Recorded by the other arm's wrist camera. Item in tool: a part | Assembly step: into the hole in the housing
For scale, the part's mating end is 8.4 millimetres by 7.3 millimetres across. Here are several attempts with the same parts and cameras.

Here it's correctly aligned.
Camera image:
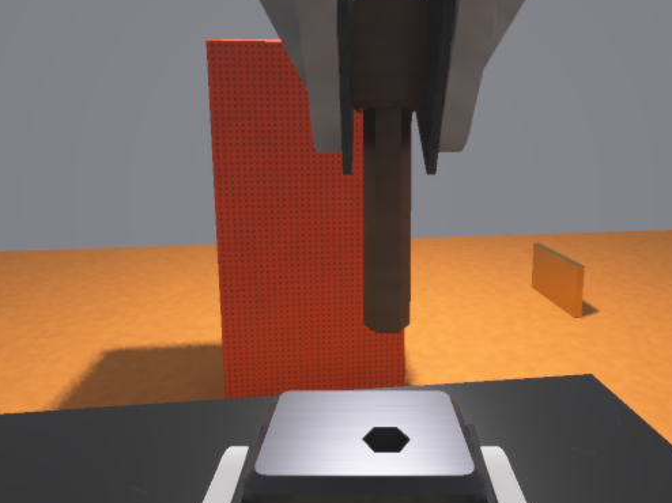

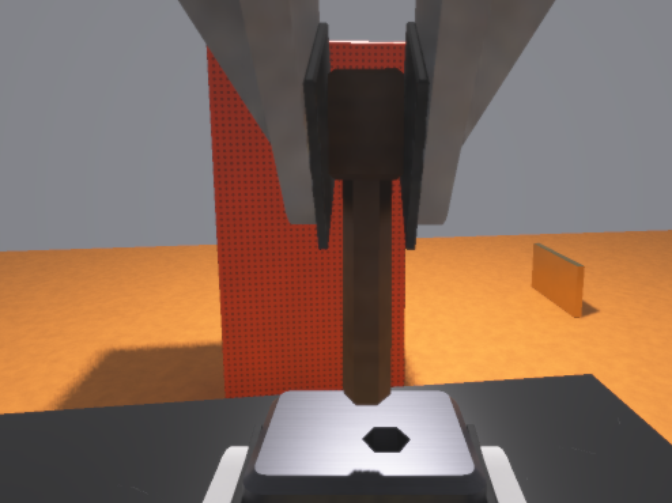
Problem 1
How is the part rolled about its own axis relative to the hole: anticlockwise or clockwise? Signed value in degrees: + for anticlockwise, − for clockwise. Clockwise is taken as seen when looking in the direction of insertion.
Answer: -3
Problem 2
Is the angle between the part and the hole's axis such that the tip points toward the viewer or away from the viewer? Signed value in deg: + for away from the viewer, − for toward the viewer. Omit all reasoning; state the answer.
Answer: 0
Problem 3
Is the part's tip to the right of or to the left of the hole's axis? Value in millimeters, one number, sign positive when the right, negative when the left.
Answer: -3
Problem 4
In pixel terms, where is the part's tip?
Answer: x=367, y=396
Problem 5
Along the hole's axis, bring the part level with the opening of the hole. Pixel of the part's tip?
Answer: x=367, y=446

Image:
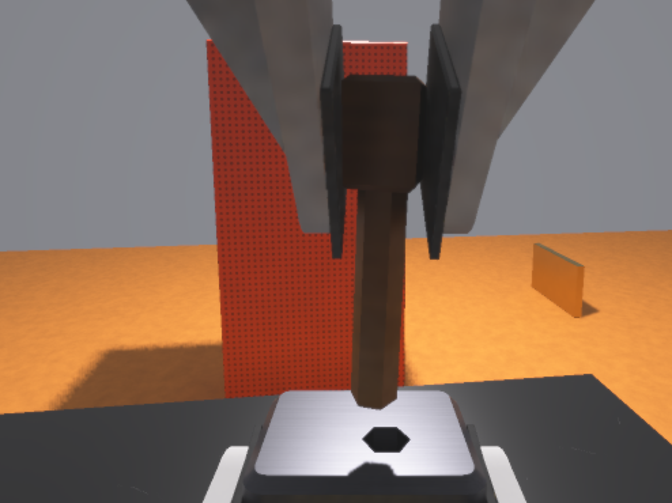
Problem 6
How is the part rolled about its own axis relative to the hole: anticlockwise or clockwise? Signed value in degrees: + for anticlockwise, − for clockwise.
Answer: -12
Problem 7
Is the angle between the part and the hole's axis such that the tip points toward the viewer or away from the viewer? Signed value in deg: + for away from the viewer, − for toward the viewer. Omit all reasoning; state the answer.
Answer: +6
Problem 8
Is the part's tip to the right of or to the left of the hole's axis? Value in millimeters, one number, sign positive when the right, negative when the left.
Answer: -2
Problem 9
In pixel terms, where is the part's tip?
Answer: x=373, y=398
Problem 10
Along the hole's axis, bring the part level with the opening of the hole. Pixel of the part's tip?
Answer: x=373, y=442

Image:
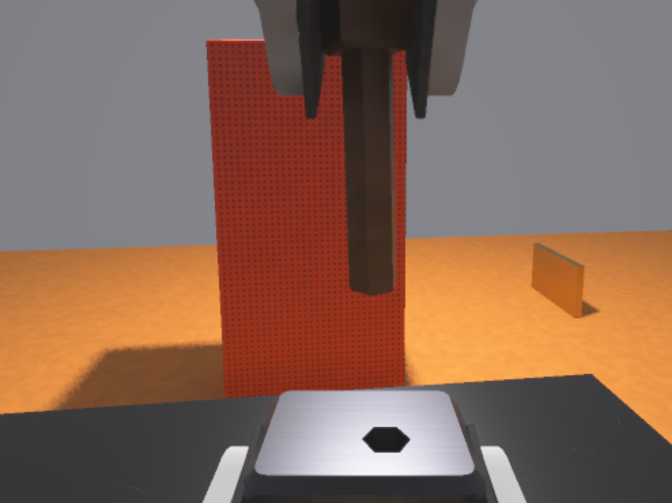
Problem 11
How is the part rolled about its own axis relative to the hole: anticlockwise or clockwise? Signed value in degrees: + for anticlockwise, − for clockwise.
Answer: +19
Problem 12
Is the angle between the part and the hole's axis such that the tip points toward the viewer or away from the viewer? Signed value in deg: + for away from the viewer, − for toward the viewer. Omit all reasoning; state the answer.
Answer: +6
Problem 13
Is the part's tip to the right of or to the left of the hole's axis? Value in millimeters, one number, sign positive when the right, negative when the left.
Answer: -2
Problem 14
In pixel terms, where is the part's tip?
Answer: x=373, y=288
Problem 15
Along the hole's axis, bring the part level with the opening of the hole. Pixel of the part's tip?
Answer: x=373, y=452

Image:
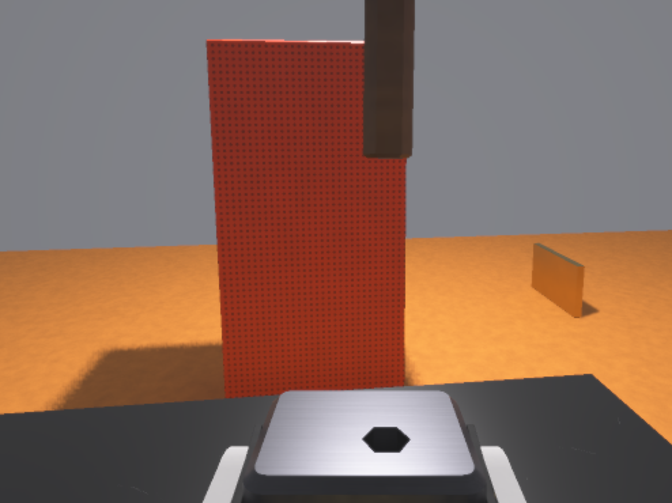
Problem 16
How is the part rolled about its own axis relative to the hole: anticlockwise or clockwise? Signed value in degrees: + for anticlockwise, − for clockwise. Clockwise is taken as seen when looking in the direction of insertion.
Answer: 0
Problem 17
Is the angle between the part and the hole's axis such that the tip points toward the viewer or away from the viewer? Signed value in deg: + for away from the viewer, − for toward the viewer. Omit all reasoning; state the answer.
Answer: -2
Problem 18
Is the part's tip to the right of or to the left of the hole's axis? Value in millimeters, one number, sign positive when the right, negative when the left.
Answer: 0
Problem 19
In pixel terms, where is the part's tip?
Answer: x=387, y=158
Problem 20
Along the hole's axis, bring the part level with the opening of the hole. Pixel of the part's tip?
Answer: x=386, y=444

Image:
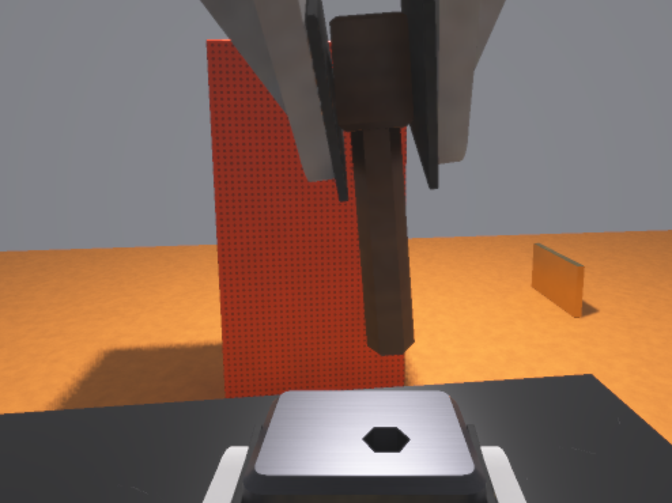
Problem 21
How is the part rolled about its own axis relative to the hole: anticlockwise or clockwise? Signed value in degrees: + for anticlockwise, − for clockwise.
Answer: 0
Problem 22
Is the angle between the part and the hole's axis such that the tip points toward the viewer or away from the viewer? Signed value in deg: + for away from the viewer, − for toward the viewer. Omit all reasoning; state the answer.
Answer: +3
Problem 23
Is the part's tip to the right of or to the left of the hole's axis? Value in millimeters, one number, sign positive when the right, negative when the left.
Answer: +1
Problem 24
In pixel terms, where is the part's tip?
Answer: x=391, y=347
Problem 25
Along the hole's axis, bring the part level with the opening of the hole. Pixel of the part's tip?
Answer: x=390, y=442

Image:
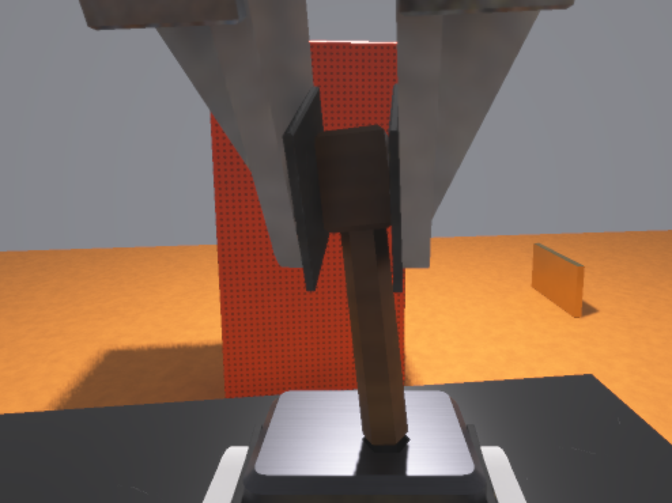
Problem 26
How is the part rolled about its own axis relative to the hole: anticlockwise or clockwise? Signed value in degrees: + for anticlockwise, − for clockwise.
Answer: -6
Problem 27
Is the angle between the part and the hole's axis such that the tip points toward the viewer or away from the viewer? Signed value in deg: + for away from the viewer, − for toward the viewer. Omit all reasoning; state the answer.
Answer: -2
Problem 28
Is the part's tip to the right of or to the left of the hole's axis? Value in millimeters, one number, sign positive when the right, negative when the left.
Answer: 0
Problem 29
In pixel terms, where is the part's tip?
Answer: x=385, y=436
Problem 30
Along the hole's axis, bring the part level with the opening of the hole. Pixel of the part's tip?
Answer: x=385, y=438
